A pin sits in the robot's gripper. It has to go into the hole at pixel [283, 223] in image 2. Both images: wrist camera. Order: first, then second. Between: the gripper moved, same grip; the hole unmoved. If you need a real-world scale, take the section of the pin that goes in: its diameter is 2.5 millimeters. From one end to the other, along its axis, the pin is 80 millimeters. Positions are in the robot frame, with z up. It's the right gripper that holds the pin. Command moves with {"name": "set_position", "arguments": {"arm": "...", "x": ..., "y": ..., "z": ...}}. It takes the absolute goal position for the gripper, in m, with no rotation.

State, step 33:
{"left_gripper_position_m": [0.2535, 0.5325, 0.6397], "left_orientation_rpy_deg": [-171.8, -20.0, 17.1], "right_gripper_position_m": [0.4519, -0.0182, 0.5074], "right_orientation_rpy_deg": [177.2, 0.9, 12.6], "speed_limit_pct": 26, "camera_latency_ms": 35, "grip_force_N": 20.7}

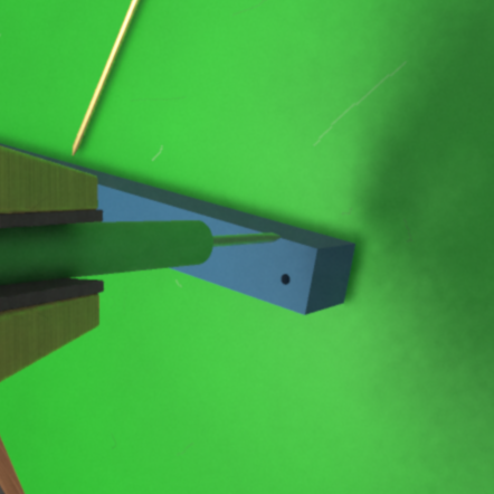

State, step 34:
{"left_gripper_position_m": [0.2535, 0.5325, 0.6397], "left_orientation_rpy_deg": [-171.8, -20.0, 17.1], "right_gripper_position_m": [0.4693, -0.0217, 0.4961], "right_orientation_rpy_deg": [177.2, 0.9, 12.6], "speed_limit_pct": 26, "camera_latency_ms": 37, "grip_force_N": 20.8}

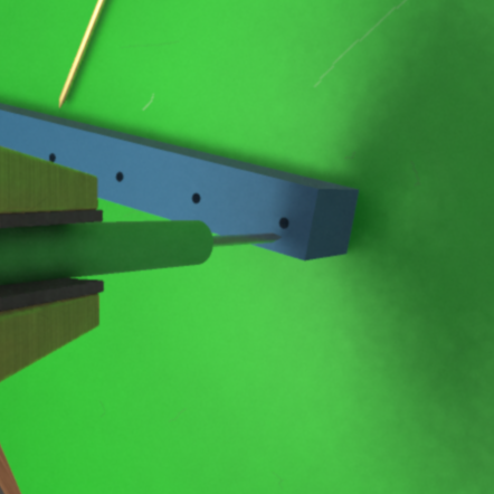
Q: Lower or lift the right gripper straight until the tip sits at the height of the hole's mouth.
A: {"name": "set_position", "arguments": {"arm": "right", "x": 0.4693, "y": -0.0217, "z": 0.4946}}

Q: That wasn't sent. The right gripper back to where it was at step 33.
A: {"name": "set_position", "arguments": {"arm": "right", "x": 0.4519, "y": -0.0182, "z": 0.5074}}

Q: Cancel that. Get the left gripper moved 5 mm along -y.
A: {"name": "set_position", "arguments": {"arm": "left", "x": 0.2535, "y": 0.5275, "z": 0.6397}}
